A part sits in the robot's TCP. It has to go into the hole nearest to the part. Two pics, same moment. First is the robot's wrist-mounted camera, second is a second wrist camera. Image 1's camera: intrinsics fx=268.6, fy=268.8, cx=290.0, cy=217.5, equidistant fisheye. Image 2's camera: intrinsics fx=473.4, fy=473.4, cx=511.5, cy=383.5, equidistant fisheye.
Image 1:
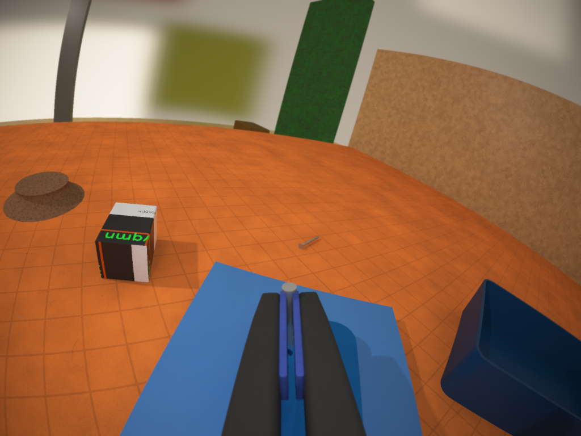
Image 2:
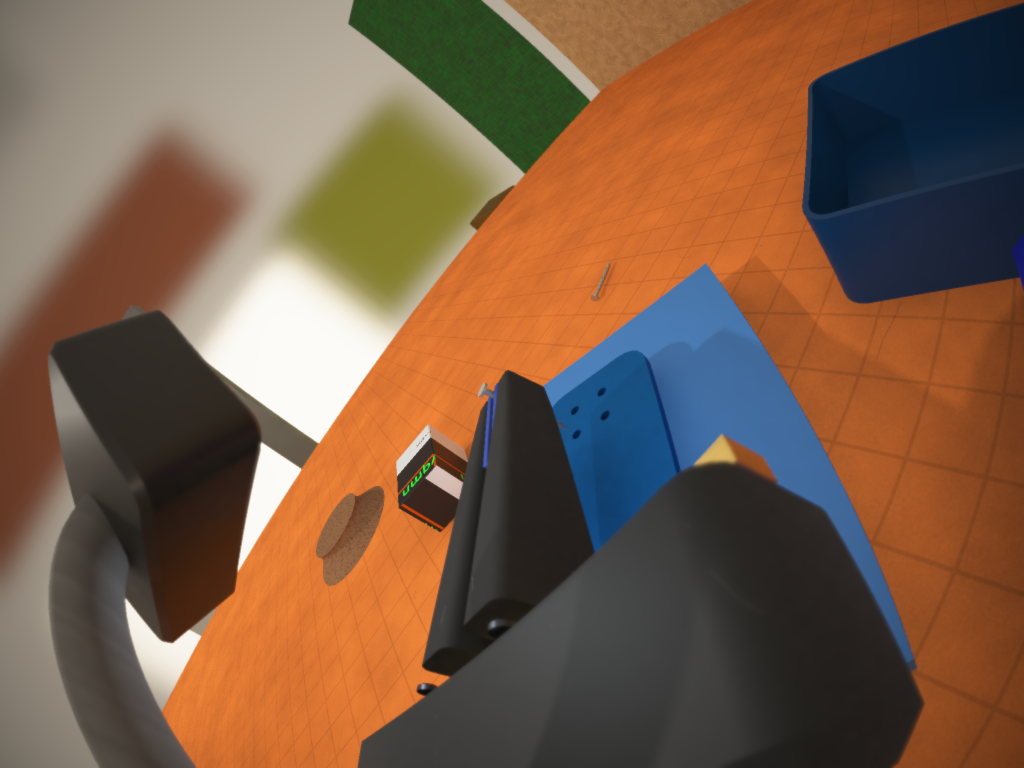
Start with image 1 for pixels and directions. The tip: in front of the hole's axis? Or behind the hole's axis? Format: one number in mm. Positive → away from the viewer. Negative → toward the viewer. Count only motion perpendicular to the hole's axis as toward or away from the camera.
-0.8
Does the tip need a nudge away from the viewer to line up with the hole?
yes
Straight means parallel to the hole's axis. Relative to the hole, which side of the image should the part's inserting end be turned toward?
Left
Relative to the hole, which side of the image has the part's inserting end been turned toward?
Right
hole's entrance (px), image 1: [288, 352]
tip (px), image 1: [290, 348]
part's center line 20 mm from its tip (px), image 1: [290, 316]
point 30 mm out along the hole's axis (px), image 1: [308, 307]
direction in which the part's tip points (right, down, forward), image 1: [0.02, 0.91, 0.40]
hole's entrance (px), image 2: [576, 434]
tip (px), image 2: [568, 429]
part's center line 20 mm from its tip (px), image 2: [519, 407]
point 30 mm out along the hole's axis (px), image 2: [518, 386]
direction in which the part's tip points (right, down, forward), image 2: [0.88, 0.41, 0.25]
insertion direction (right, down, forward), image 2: [0.71, 0.58, 0.40]
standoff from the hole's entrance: 4.6 mm
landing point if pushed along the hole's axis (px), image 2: [576, 435]
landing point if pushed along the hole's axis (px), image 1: [288, 354]
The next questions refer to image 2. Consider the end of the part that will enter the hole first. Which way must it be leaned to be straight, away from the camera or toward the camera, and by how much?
Away from the camera, 8°
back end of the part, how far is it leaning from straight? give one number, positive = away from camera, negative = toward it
+8°
